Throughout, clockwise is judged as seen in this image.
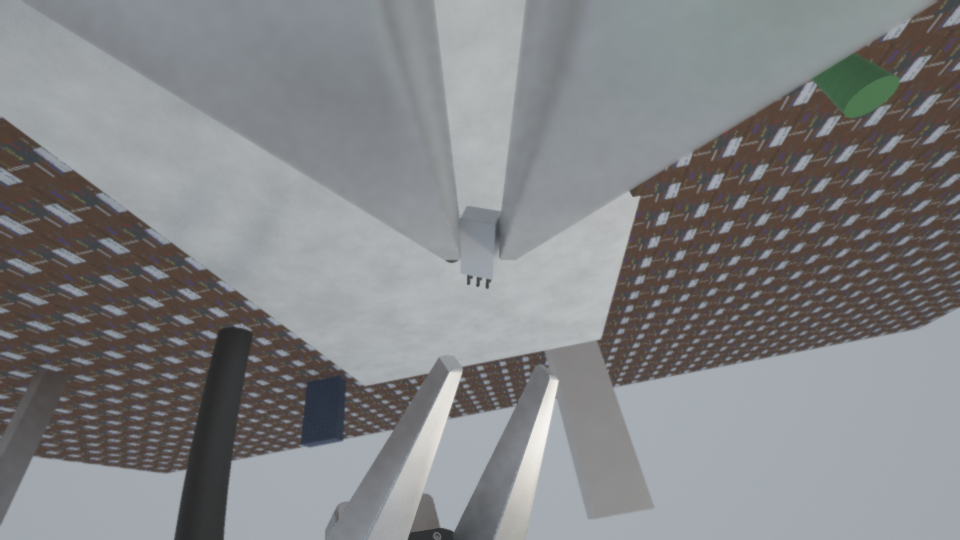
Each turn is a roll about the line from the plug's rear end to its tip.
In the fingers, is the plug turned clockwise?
Yes
